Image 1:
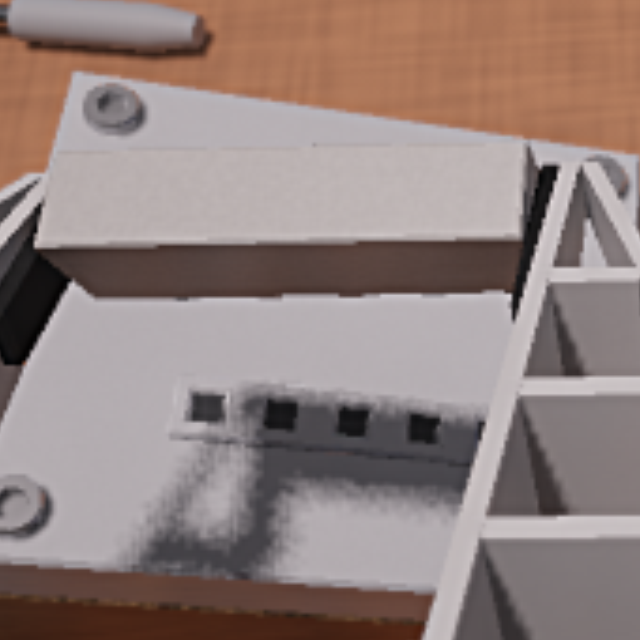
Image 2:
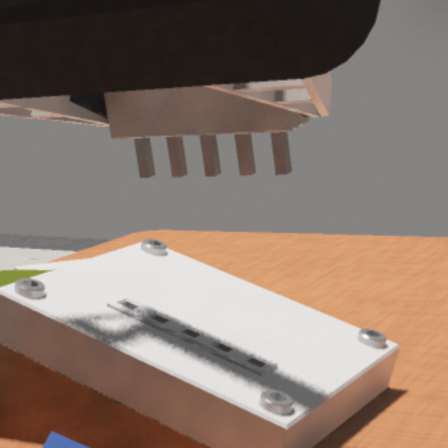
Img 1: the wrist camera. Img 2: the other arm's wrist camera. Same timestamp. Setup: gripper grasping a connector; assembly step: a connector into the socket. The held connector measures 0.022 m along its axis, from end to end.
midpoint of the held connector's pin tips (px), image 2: (213,174)
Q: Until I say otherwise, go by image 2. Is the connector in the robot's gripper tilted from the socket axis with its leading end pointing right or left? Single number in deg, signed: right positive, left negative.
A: 21
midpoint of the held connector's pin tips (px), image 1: (353,285)
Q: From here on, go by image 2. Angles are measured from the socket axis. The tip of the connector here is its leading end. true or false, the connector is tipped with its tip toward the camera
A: true
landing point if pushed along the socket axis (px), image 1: (324,420)
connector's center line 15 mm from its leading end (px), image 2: (203,101)
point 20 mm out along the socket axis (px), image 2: (212,243)
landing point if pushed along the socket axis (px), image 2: (177,326)
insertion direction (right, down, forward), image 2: [-0.22, 0.92, 0.32]
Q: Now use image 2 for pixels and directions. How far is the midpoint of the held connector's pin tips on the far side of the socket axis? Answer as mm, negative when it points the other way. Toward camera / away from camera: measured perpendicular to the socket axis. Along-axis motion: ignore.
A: 1.1
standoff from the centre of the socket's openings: 34.0 mm
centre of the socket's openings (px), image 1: (353,420)
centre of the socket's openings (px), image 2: (191,331)
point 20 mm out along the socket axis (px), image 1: (372,347)
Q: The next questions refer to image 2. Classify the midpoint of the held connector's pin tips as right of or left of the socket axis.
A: left
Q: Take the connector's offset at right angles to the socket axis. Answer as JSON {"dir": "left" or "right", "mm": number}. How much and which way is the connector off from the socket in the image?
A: {"dir": "left", "mm": 3.0}
